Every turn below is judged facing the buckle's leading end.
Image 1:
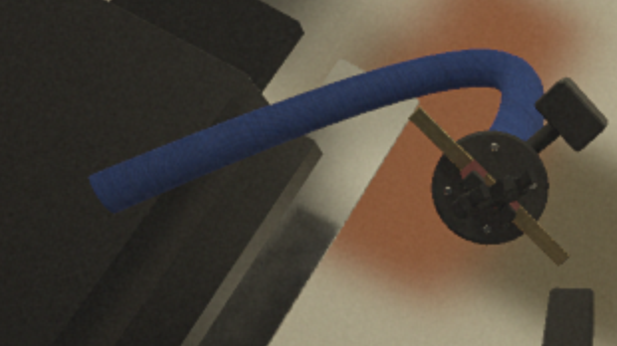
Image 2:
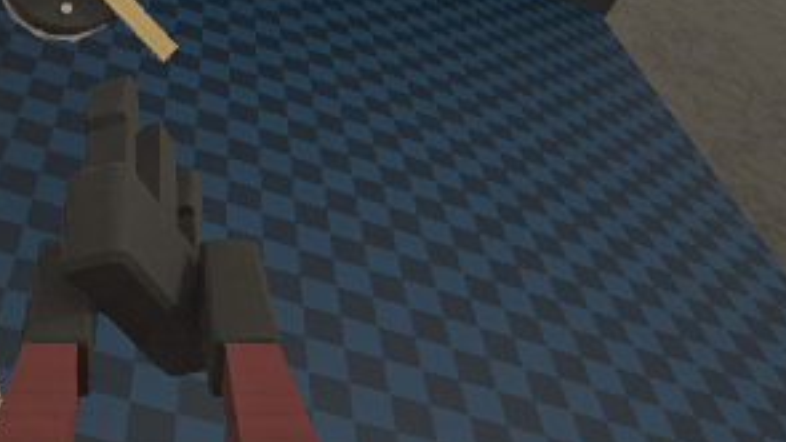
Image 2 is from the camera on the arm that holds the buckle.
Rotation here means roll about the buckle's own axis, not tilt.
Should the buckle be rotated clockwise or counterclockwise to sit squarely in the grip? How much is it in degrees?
25.0 degrees counterclockwise

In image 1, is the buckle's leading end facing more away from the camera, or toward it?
toward

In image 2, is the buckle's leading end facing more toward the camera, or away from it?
away
